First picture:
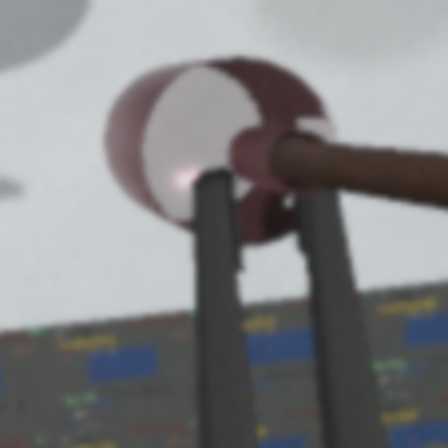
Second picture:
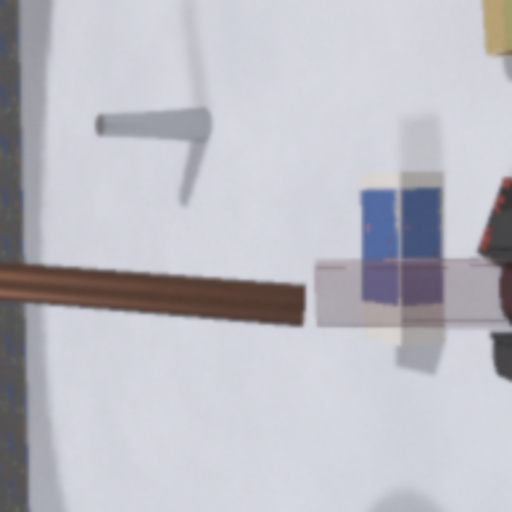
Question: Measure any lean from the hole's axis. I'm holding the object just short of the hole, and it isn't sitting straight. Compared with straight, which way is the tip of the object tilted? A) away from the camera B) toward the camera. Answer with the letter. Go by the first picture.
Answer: B

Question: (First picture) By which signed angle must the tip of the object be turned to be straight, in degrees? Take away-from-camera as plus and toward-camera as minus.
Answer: +5.0°

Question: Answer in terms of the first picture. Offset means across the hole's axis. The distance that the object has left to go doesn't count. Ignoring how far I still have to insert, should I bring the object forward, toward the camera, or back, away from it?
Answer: I should bring it back.

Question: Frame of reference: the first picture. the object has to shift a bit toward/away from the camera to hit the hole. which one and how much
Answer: away, 2.4 mm

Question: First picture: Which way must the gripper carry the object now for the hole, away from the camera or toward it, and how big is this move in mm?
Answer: Away from the camera, 2.4 mm.
